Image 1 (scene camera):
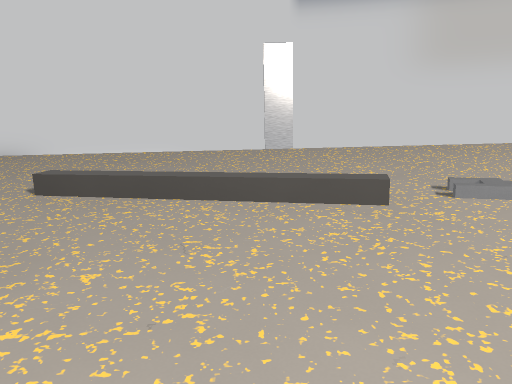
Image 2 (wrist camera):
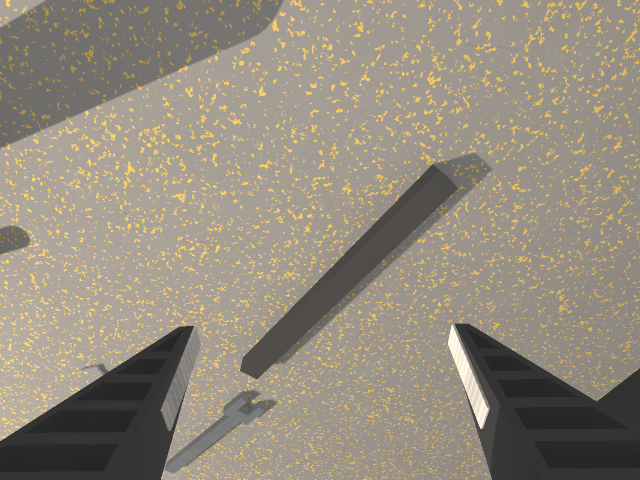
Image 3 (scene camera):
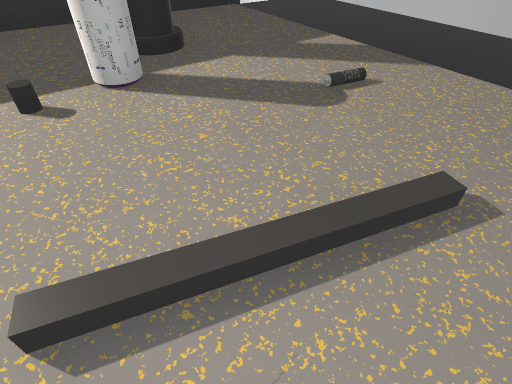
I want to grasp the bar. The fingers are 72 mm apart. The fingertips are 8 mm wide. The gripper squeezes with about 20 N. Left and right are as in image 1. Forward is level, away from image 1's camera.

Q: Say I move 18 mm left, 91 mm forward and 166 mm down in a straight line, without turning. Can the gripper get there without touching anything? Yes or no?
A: Yes
